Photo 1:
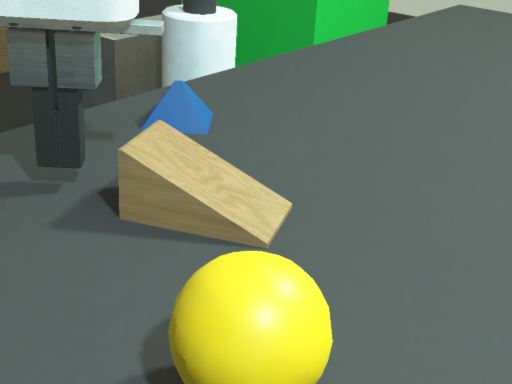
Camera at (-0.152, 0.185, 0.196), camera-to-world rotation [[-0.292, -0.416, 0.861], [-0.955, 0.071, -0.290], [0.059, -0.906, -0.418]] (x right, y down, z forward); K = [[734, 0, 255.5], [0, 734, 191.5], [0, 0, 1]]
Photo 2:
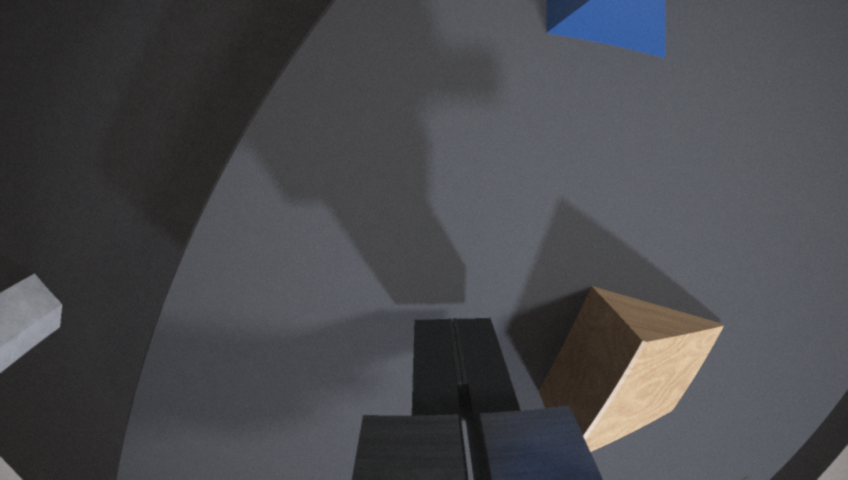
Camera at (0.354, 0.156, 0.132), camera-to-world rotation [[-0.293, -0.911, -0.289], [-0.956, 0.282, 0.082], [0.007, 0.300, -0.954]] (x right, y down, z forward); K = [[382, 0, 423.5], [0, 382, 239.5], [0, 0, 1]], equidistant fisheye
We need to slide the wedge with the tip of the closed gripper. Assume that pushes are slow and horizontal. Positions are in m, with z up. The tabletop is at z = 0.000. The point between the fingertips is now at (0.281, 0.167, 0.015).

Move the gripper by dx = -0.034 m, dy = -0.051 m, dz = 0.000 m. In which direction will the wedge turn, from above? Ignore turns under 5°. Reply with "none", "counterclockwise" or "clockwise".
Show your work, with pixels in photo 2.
The push goes from (452, 335) to (594, 365).
In photo 2, it goes mostly right.
The center of mass is at (633, 371).
The push's line passes through the center of mass.
Pushing right, through the center of mass, slides it with almost no turn.
Answer: none
